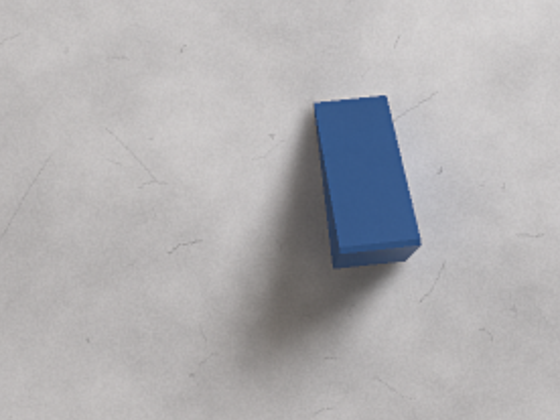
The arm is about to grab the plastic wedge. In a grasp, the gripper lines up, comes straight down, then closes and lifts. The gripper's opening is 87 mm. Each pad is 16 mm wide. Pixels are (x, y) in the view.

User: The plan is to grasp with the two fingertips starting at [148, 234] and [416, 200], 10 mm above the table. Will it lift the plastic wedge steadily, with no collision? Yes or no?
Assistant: Yes
